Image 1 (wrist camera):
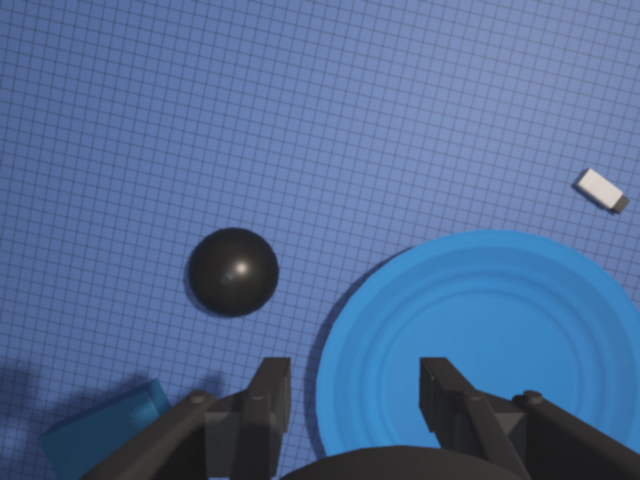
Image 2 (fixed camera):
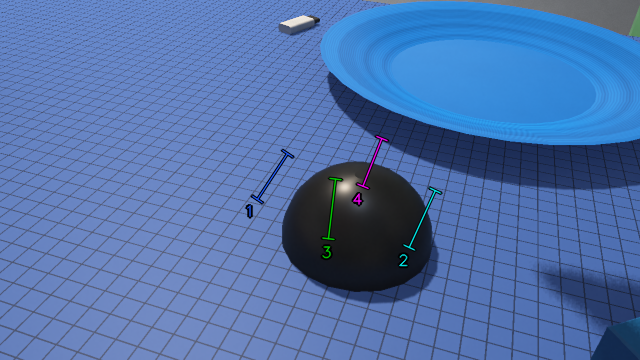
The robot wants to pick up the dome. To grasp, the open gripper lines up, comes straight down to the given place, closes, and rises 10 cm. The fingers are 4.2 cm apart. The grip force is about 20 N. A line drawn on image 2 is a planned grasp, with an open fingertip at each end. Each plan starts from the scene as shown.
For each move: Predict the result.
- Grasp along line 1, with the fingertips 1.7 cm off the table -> The fingers miss it, and close on air.
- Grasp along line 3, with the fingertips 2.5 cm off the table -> A finger hits the dome on the way in.
